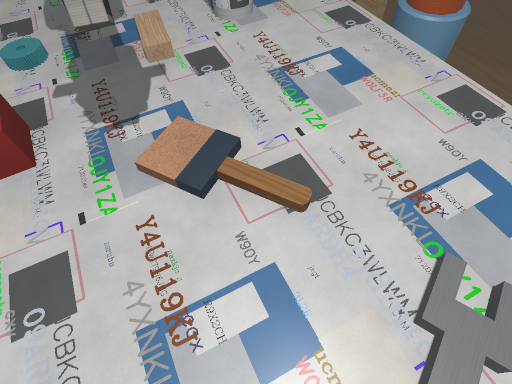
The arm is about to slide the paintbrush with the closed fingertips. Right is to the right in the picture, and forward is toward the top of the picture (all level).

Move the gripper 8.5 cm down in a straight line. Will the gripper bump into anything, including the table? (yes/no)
no
